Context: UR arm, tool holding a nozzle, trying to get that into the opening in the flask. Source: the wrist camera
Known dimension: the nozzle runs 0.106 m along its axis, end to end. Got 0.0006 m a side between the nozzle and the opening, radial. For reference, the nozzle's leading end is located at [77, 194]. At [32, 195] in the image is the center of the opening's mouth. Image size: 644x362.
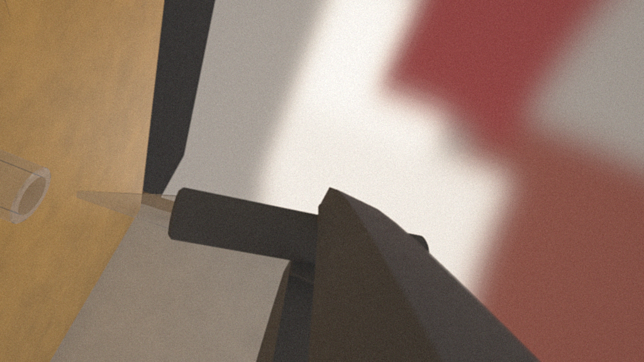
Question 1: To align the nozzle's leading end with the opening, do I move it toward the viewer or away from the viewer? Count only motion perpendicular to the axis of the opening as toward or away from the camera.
Toward
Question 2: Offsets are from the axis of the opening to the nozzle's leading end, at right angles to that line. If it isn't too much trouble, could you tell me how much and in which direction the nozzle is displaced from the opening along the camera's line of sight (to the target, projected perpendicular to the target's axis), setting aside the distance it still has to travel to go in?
2 mm away from the camera
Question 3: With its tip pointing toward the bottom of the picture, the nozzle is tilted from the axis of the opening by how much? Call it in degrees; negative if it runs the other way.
+12
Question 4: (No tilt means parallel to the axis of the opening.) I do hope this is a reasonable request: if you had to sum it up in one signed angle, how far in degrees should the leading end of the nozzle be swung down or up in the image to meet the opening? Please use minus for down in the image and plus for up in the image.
+12°
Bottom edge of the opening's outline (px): [21, 215]
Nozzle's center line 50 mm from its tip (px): [254, 227]
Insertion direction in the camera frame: [-0.89, -0.41, -0.19]
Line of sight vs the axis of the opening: 70°
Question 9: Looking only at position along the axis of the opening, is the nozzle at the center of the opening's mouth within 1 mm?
No
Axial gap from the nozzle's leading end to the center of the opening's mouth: 9 mm
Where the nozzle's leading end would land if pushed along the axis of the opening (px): [44, 180]
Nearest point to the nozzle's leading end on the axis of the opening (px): [66, 209]
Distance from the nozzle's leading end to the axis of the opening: 5 mm
